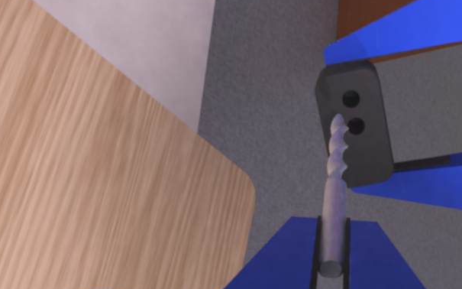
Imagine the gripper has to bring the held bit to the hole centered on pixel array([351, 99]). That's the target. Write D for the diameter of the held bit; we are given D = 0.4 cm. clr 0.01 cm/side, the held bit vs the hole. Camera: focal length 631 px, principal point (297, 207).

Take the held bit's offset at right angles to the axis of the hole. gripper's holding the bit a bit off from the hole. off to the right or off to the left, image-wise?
to the left
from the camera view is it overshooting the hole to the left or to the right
to the left
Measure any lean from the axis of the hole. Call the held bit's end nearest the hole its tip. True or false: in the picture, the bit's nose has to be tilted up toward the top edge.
False
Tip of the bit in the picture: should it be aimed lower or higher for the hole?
lower
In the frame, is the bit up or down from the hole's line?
It's down from the line in the frame.
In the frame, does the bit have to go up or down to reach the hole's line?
It has to go up in the frame.
